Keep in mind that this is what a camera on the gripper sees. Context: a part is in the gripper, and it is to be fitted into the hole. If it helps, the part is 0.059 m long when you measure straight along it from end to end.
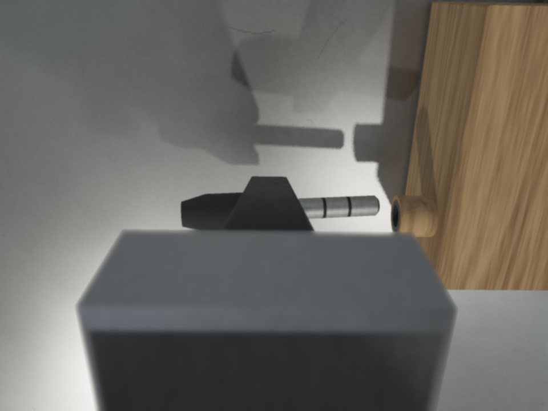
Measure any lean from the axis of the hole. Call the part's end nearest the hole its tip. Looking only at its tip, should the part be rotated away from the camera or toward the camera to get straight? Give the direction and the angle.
Toward the camera, 6°

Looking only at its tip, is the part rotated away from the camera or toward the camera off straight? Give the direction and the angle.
Away from the camera, 6°

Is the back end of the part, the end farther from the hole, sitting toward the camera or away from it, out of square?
Toward the camera

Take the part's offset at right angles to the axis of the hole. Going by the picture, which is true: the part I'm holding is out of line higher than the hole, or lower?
higher

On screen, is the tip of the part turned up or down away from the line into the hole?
up
